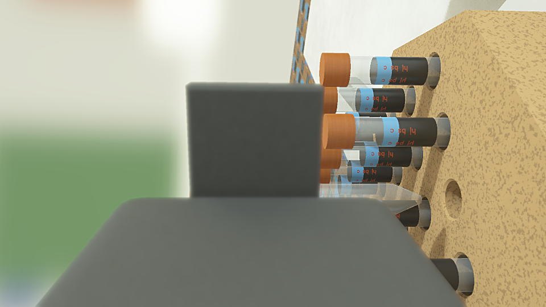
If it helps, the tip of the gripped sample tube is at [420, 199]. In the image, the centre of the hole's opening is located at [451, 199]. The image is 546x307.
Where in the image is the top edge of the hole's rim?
[450, 180]
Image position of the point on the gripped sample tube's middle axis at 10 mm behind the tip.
[397, 199]
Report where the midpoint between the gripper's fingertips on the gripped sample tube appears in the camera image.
[255, 194]
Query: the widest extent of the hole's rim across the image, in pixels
38
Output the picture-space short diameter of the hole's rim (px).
18
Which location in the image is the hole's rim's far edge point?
[442, 199]
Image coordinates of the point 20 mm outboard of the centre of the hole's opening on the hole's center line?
[405, 199]
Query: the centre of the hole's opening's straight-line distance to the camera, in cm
19.5 cm
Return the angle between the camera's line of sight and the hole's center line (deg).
64.4
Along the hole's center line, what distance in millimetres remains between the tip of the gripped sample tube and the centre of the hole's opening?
14.3 mm
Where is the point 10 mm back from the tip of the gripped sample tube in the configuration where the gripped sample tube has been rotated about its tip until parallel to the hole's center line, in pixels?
[397, 199]
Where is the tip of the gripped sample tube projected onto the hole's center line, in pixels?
[418, 199]
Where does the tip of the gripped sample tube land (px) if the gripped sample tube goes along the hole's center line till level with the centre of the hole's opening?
[453, 199]
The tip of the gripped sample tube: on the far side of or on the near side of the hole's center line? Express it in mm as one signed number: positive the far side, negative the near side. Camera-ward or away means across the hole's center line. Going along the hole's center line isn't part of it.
-1.8
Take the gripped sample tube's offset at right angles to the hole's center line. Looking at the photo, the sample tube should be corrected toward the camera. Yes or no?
No
